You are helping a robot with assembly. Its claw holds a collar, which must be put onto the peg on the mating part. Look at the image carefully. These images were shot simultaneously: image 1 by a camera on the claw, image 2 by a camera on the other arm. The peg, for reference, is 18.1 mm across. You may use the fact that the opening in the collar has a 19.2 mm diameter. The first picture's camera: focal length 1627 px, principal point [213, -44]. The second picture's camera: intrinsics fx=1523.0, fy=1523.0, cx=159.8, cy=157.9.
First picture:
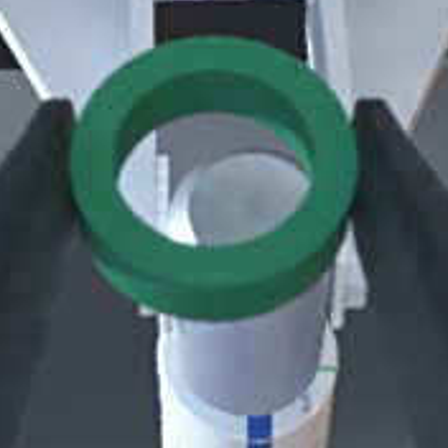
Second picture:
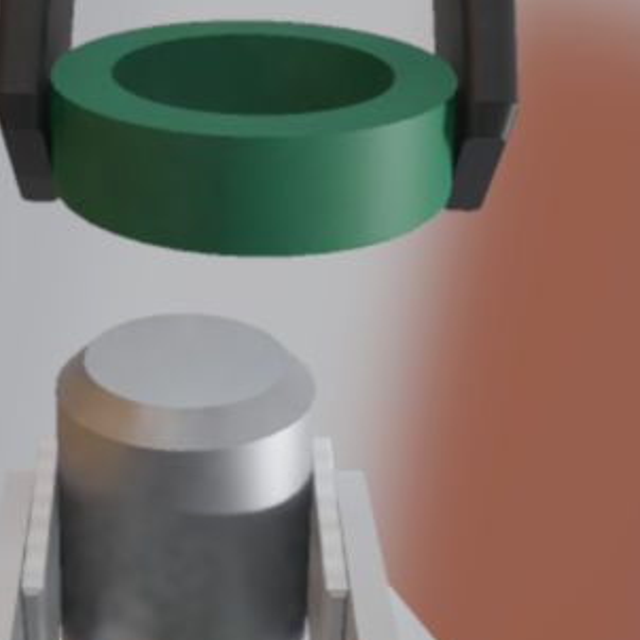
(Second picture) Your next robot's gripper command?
Shift the collar 4 mm left and 4 mm closer to the camera. Then slide it straight on.
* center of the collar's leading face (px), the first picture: [213, 195]
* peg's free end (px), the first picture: [253, 211]
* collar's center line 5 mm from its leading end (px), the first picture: [213, 169]
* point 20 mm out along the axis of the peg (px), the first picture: [257, 109]
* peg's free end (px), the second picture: [185, 357]
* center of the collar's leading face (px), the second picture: [250, 180]
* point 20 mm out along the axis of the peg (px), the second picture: [187, 80]
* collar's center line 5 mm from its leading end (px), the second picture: [251, 111]
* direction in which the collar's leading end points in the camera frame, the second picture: [0.00, 0.94, 0.34]
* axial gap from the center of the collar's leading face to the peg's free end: 11 mm
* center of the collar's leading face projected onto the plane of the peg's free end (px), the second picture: [246, 329]
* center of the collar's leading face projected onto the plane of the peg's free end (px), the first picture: [213, 250]
